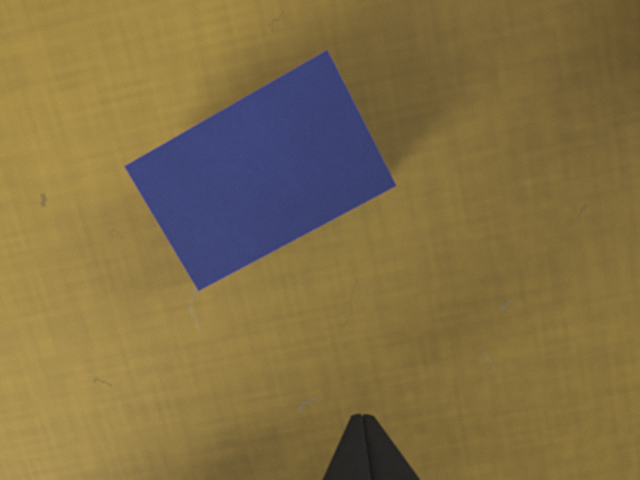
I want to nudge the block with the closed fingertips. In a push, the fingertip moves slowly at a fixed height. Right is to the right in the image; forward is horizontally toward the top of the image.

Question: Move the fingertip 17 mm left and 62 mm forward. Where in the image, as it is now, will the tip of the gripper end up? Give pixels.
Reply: [290, 171]

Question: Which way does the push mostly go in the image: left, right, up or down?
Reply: up

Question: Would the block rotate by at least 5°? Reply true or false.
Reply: true
